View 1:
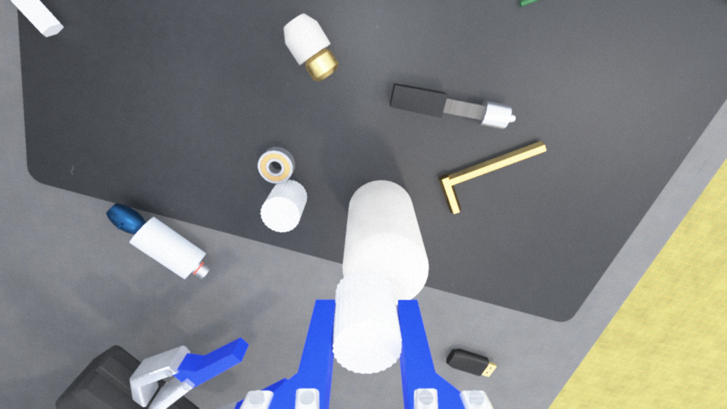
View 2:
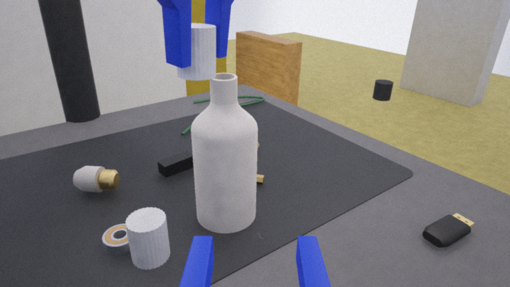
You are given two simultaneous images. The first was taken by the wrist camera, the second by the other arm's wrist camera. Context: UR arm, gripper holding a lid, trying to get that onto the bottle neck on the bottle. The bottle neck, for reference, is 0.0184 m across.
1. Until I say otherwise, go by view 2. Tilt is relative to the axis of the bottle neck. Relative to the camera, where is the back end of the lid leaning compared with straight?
Away from the camera

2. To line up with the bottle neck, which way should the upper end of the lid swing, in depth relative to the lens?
Toward the lens

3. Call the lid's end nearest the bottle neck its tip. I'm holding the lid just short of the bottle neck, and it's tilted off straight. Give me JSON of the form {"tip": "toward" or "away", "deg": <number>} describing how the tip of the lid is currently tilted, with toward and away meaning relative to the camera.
{"tip": "toward", "deg": 2}

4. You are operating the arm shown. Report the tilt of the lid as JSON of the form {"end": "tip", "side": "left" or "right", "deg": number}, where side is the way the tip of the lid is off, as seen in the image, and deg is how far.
{"end": "tip", "side": "left", "deg": 2}

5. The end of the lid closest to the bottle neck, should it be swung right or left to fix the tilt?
It should be swung right.

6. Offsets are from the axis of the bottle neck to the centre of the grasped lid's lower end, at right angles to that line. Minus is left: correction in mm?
18 mm
